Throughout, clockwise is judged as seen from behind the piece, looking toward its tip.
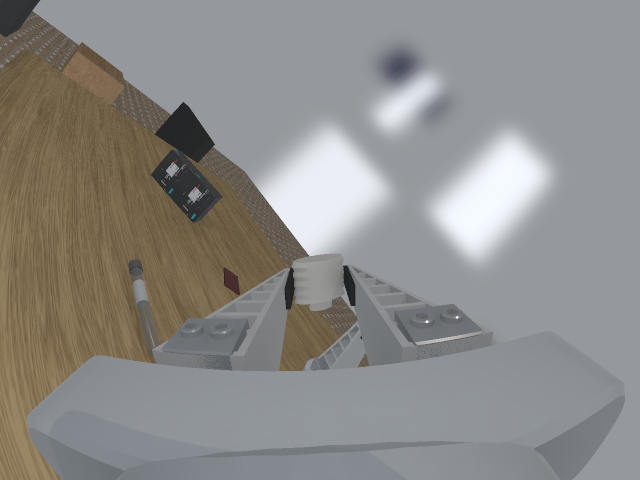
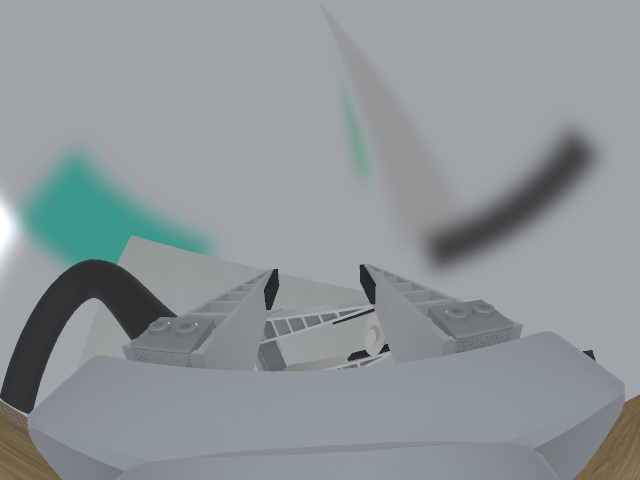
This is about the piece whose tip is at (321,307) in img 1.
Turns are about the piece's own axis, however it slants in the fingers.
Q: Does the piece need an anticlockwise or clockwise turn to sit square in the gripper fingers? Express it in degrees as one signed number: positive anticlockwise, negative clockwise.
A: -27
